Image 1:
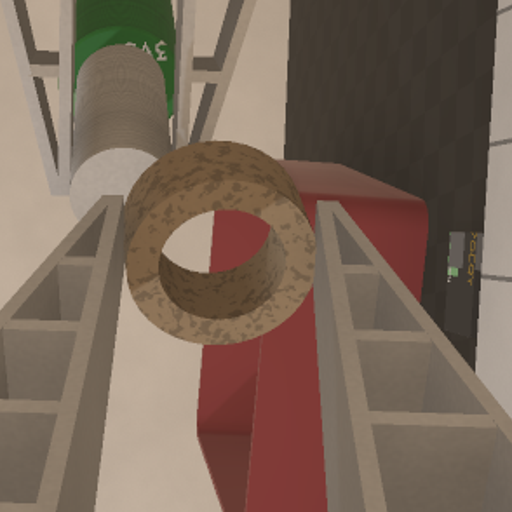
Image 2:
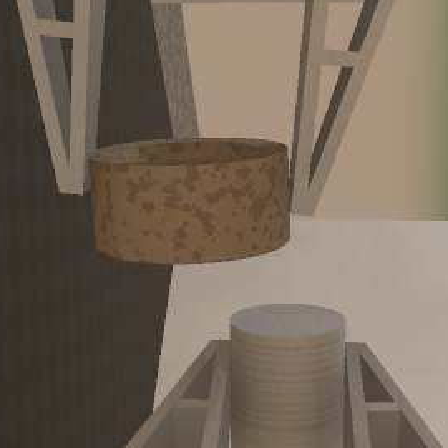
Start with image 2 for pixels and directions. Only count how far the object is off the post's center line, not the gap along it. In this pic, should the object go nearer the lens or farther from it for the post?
Farther
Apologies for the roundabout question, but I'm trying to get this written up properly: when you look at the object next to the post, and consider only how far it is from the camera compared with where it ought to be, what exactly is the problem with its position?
It's too close to the camera
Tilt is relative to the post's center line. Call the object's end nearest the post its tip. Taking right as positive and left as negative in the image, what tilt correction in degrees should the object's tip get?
-2°
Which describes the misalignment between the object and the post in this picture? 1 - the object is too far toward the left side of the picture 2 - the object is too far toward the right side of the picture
1
